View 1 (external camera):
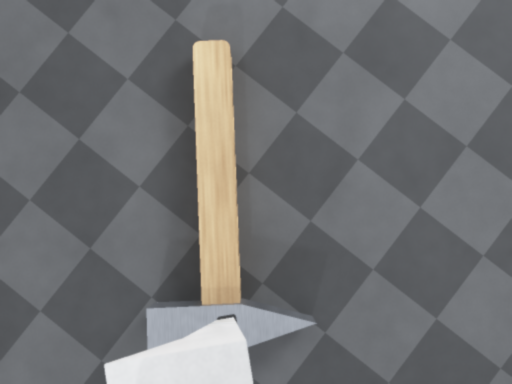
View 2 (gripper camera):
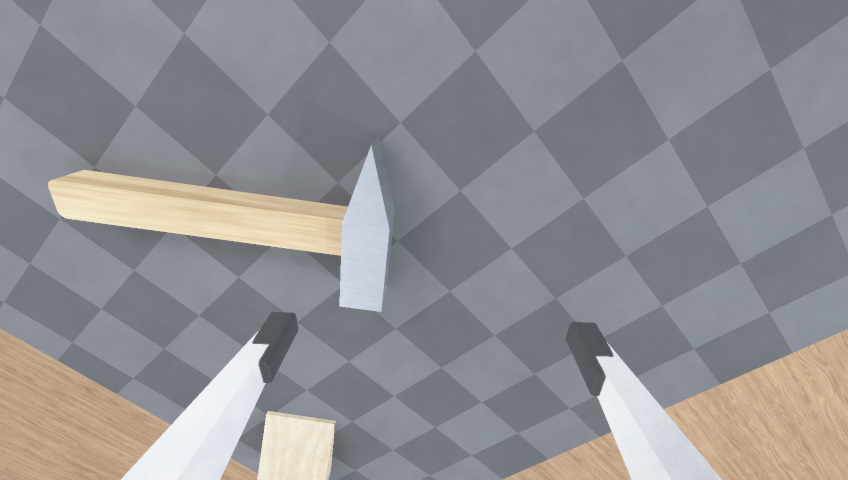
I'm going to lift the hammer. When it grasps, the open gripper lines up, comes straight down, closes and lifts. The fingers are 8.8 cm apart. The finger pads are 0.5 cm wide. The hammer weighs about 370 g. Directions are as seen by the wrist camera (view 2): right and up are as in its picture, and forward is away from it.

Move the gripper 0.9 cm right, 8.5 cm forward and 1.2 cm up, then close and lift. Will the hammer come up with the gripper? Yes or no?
No

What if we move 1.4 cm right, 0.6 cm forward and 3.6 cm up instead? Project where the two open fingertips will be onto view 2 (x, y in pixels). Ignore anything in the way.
(345, 214) and (601, 220)

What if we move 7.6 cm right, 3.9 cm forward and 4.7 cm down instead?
(502, 407) and (705, 415)

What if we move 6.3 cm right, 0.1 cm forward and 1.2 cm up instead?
(489, 283) and (759, 292)

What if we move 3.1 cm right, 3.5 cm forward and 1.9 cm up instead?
(399, 259) and (606, 265)

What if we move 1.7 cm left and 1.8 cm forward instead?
(270, 310) and (503, 318)

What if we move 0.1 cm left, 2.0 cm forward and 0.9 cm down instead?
(313, 333) and (543, 341)

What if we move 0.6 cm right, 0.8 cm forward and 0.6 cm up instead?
(324, 300) and (575, 308)
